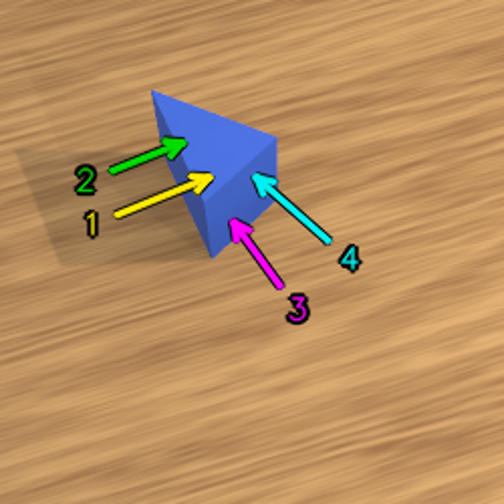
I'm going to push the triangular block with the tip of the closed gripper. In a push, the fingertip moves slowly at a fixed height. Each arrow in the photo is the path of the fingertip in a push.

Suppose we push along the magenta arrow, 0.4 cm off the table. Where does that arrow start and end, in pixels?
From (280, 286) to (233, 222)

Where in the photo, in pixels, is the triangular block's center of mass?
(213, 174)

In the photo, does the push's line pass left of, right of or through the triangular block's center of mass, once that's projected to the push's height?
Through it

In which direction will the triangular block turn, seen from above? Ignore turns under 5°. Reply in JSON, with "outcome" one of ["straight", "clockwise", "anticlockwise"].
{"outcome": "straight"}
